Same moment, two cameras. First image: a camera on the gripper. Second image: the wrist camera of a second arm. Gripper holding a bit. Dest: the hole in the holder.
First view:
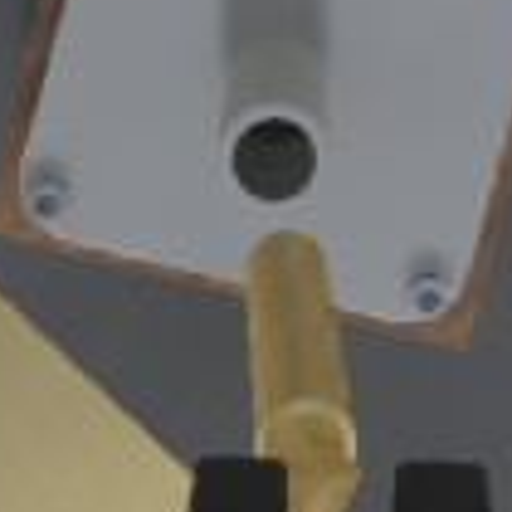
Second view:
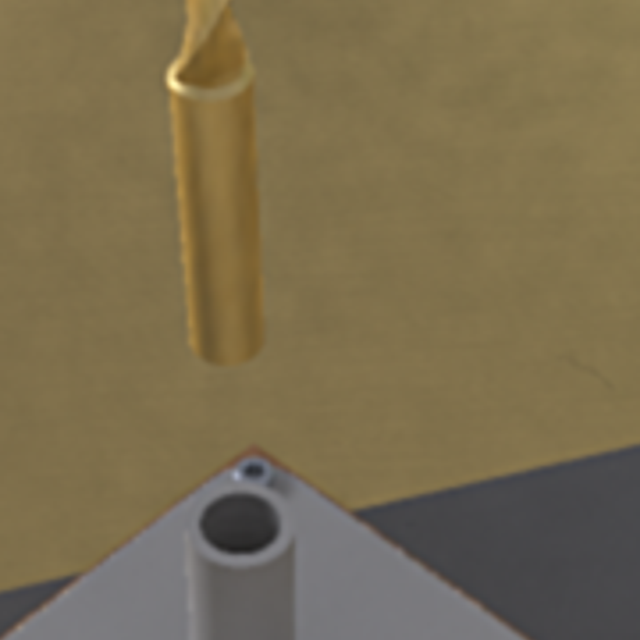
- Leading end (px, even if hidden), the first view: (285, 266)
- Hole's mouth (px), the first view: (274, 160)
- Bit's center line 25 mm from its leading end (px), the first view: (296, 359)
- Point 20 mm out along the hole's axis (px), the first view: (273, 212)
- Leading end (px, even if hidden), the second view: (227, 344)
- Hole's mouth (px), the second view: (240, 523)
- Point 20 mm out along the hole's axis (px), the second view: (238, 426)
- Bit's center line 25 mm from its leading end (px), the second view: (218, 199)
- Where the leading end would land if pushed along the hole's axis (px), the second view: (232, 529)
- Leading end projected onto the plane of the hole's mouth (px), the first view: (285, 163)
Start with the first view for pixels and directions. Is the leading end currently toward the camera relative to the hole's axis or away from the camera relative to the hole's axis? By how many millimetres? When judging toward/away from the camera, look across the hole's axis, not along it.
Away, 0.5 mm
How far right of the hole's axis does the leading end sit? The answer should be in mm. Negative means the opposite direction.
+1.5
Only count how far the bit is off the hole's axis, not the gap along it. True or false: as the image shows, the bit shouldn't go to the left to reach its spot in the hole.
False
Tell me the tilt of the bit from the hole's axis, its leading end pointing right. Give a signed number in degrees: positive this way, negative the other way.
-3
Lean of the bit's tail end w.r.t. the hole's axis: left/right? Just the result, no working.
Right
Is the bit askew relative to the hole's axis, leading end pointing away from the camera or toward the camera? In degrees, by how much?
0°
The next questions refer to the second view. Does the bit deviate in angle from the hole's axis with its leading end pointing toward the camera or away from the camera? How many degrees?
Away, 2°
